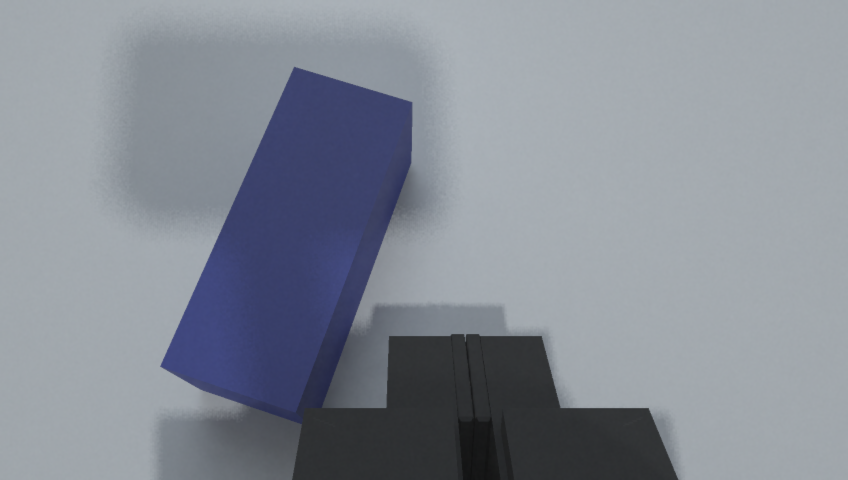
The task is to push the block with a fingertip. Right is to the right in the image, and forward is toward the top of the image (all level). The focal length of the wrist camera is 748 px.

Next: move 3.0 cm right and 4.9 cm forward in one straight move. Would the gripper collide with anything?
No.
